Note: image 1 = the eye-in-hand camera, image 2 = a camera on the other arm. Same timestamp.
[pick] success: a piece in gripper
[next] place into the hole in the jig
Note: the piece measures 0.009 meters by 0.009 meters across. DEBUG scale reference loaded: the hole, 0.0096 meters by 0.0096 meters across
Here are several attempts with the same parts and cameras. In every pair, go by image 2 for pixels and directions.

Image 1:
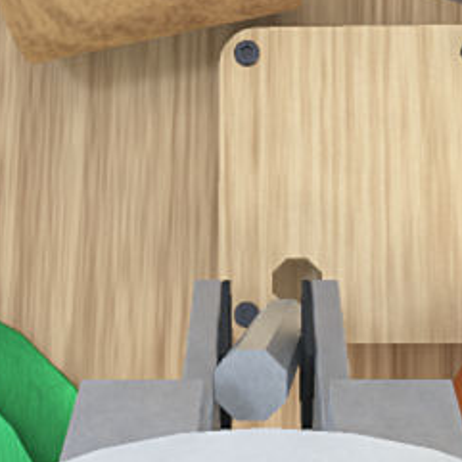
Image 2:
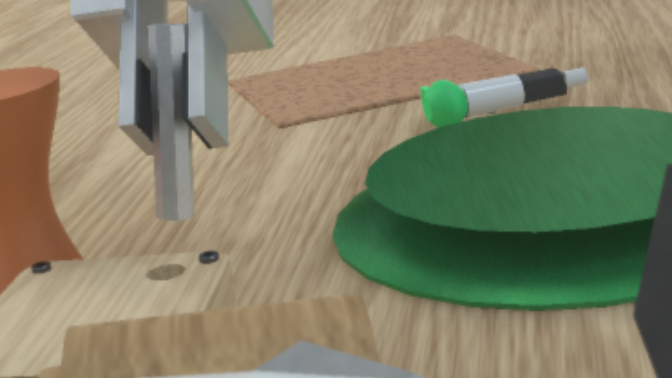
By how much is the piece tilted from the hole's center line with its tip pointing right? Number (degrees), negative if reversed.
-7.4
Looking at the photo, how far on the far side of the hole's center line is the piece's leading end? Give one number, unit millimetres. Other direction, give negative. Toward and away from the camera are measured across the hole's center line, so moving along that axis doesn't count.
7.0
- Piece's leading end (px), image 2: (175, 216)

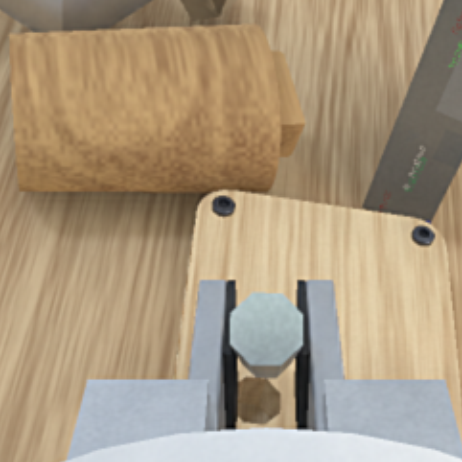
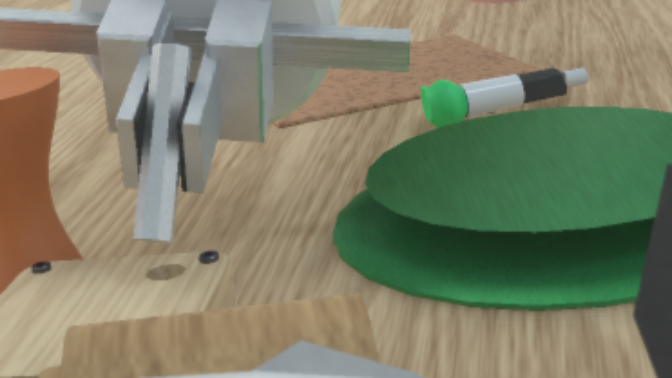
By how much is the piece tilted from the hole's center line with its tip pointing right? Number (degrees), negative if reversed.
-15.6
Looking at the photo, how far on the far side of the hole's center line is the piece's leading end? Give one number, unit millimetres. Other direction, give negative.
-4.0
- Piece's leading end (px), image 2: (153, 240)

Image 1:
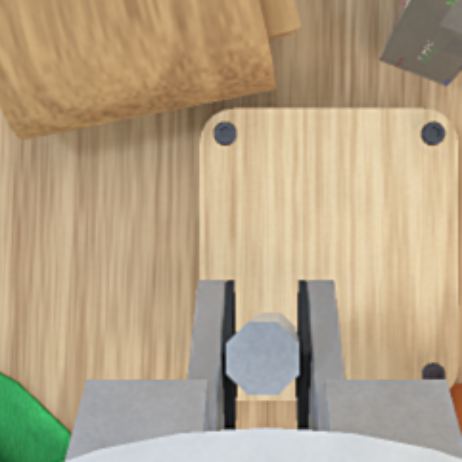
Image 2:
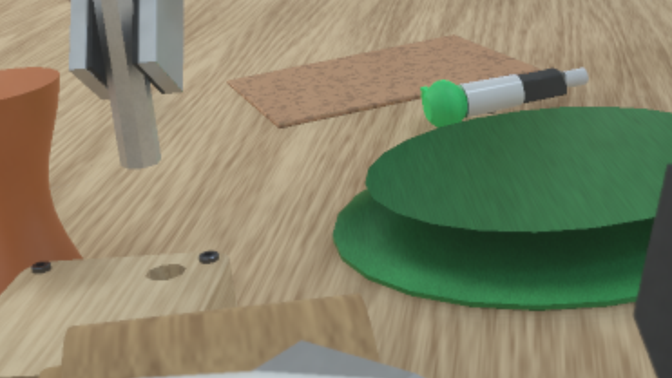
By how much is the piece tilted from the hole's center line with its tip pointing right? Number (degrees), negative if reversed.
-1.1
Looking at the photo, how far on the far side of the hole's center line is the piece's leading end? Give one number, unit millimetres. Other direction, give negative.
-3.6
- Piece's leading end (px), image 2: (141, 162)

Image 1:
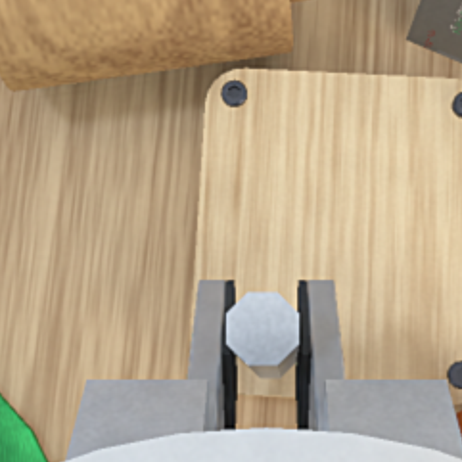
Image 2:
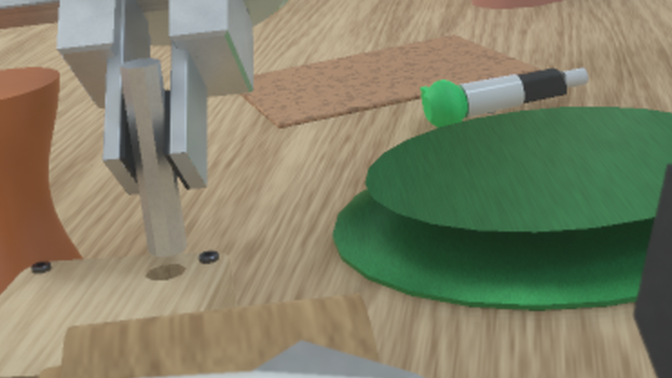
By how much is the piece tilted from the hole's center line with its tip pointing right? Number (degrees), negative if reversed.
-1.3
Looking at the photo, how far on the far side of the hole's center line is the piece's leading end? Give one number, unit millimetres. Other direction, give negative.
3.9
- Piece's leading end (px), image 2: (168, 249)
